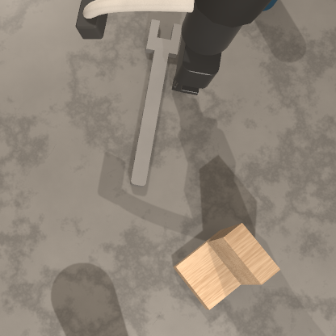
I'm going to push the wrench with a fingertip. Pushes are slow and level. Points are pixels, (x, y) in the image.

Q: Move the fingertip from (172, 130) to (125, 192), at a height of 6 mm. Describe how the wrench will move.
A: It slides, and turns clockwise by about 10° (seen from above).
